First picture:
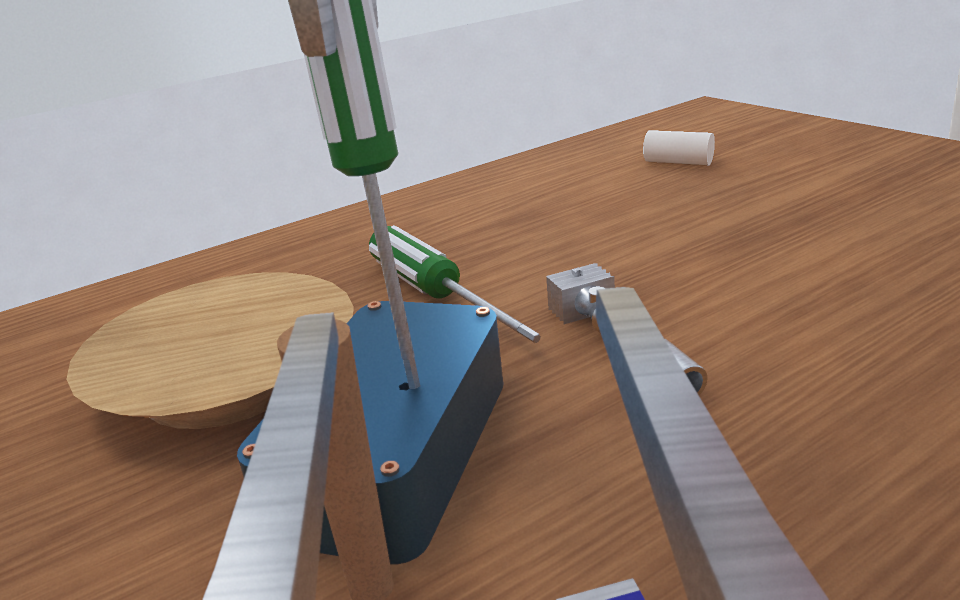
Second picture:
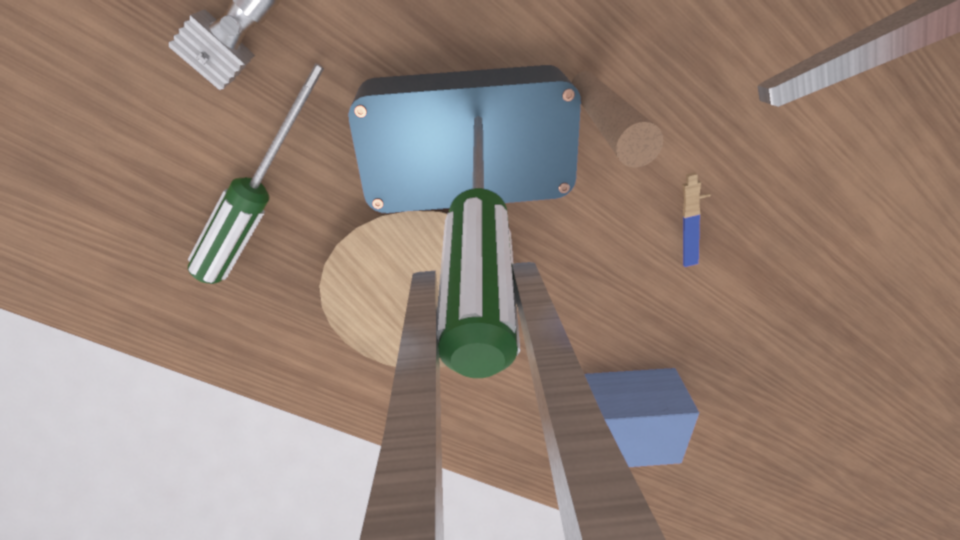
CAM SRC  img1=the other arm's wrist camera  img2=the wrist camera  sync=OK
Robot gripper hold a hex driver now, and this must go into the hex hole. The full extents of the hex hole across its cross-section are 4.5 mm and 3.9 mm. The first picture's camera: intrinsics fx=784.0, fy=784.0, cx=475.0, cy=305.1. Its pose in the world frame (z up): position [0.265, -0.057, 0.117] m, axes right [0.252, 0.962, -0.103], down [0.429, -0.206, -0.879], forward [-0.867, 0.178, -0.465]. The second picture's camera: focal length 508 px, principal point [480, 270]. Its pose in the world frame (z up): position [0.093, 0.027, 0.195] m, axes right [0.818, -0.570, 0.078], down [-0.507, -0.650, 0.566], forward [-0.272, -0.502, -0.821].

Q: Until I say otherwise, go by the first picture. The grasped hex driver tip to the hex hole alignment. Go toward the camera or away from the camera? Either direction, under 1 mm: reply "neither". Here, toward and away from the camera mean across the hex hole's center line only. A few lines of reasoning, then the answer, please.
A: The first picture: tip at [414, 386], hex hole at [405, 386]
The second picture: tip at [478, 120], hex hole at [478, 127]
Let g be the gap along the axis, d the offset away from the first picture's camera, and s the offset to the right in the first picture
s ≈ 2.7 mm
In the first picture it looks -0.6 mm out along the axis: 0.84 g + 0.54 d = -0.6
In the second picture it looks 0.7 mm across the axis (right is positive): -0.95 d - 0.3 s = 0.7
Solving: g = 0.3 mm, d = -1.6 mm
So: Away
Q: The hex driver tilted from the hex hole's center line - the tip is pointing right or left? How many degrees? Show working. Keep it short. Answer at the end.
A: Tip at [414, 386]
50 mm back along its center line: [380, 228]
If it were straight, that would be at [389, 233]
The difference has a component of 7.6 px left
At about 3.67 px/mm, that's 7.6 / 3.67 = 2.1 mm
Its back end leans asin(2.1 / 50) = 2° that way, so its tip points right
So: 2° right
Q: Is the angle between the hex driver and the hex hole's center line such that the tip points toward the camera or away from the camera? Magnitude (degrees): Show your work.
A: Tip at [414, 386]
50 mm back along its center line: [380, 228]
If it were straight, that would be at [389, 233]
The difference has a component of 7.5 px away from the camera
At about 1.34 px/mm, that's 7.5 / 1.34 = 5.6 mm
Its back end leans asin(5.6 / 50) = 6° that way, so its tip points toward the camera
So: 6° toward
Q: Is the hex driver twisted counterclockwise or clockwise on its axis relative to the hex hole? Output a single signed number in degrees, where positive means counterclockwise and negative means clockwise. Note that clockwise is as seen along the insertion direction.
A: 0
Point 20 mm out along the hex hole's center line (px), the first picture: [395, 329]
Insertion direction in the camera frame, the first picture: [0.10, 0.88, 0.47]
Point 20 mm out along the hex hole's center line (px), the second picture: [482, 144]
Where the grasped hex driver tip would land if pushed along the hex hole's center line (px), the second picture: [478, 119]
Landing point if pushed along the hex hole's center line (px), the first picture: [414, 387]
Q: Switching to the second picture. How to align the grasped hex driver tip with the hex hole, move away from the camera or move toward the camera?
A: Away
